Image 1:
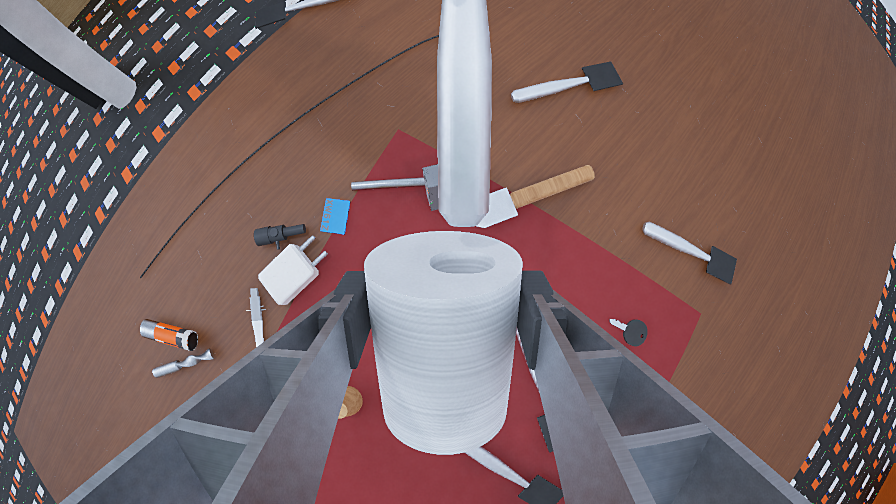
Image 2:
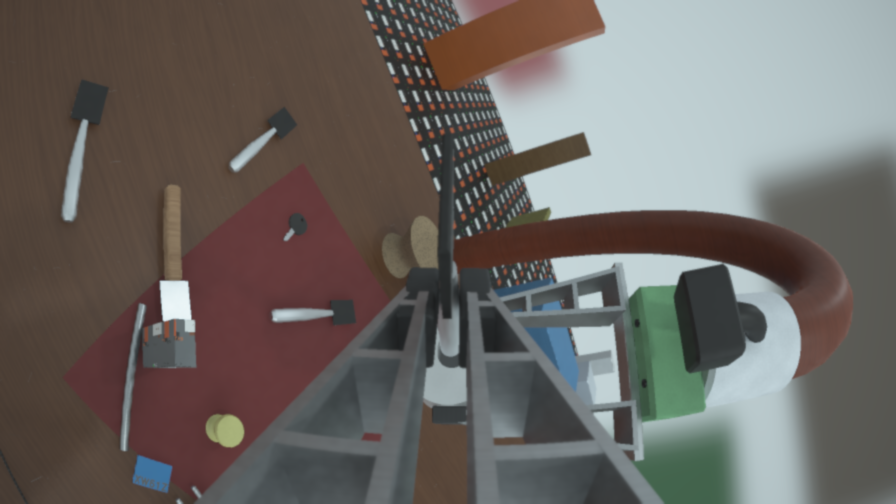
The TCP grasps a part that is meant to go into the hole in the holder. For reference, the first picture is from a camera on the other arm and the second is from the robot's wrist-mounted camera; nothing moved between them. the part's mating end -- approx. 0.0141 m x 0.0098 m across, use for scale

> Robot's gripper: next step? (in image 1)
It's lined up and straight, so push it straight in.
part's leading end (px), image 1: (463, 223)
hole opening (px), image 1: (462, 261)
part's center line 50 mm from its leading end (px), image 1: (464, 40)
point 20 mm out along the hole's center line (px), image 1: (463, 195)
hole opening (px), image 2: (451, 350)
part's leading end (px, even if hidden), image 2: (450, 344)
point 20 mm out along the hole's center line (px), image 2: (451, 340)
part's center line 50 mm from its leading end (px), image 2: (449, 313)
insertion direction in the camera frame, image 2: [0.01, 0.46, 0.89]
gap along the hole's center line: 11.7 mm
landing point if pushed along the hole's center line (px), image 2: (450, 349)
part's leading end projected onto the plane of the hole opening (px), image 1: (463, 260)
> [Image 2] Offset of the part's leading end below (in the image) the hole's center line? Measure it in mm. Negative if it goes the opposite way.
-0.2
